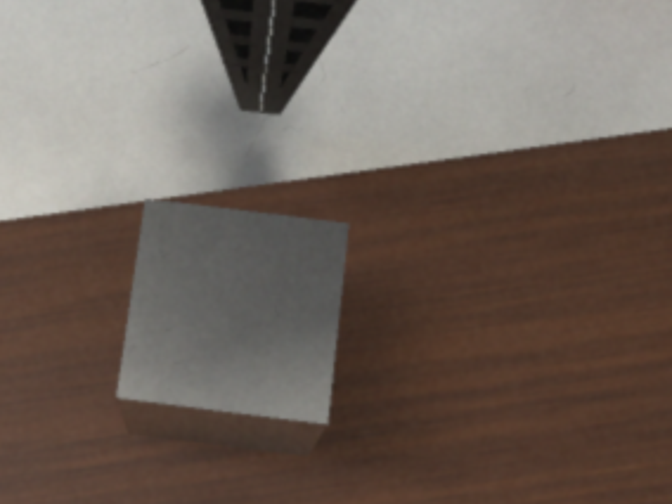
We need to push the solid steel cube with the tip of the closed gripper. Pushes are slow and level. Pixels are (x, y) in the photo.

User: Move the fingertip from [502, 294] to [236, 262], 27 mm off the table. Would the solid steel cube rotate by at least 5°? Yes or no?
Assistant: Yes

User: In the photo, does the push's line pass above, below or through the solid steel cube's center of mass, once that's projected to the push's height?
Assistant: Above it
